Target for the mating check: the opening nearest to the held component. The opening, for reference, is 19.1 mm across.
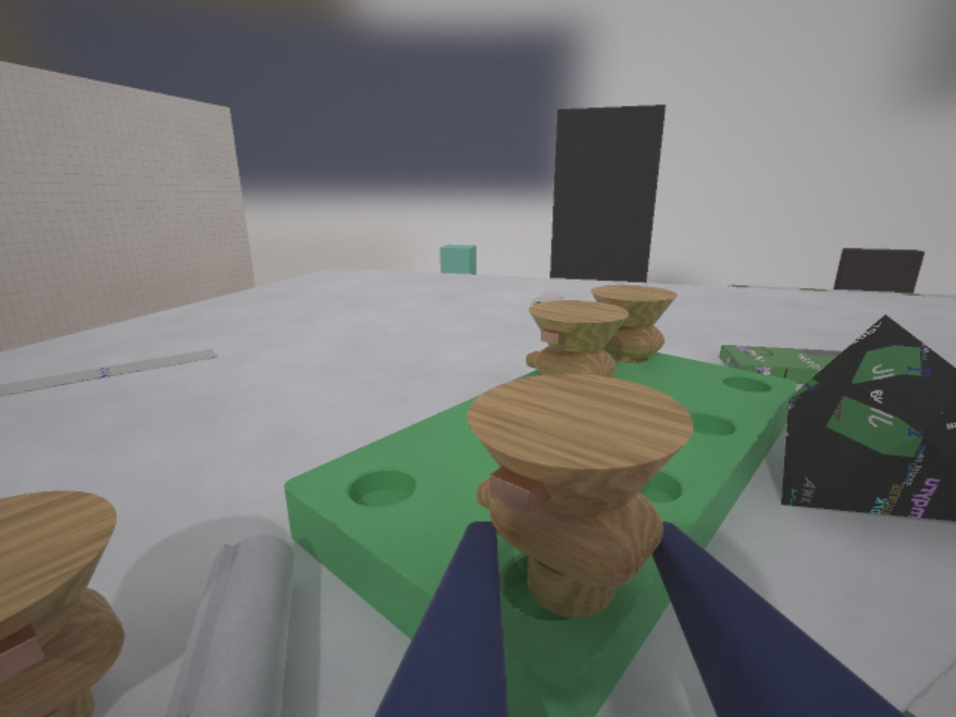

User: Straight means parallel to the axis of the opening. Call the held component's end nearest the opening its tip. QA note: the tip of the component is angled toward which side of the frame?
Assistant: Right
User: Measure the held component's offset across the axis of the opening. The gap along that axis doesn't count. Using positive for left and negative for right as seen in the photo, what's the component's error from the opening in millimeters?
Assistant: -5.2 mm
